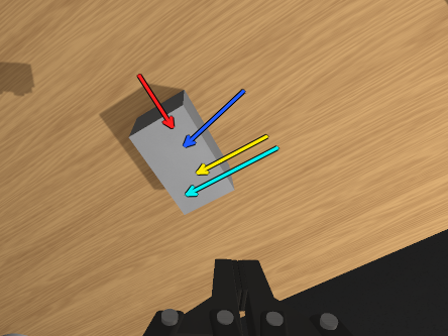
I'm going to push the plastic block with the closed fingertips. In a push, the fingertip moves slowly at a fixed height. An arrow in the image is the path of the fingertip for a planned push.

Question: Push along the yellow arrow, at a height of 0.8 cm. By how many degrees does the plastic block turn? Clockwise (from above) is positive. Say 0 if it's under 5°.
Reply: 55
